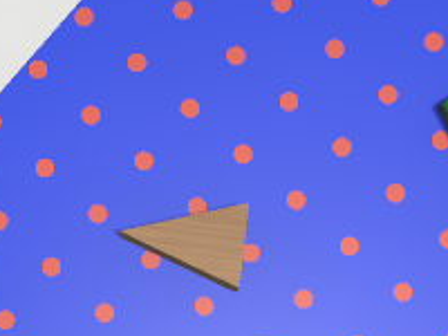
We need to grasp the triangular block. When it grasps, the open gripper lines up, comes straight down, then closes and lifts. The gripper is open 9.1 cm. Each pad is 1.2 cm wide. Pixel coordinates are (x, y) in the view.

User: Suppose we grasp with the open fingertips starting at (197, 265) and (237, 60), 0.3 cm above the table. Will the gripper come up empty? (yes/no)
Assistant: yes
